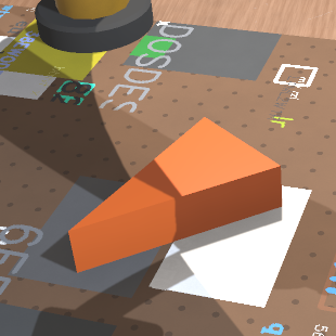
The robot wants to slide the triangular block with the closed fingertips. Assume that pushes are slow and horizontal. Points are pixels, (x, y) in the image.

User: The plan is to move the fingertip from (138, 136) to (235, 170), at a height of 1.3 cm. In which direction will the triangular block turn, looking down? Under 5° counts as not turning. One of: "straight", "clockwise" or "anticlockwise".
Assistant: clockwise
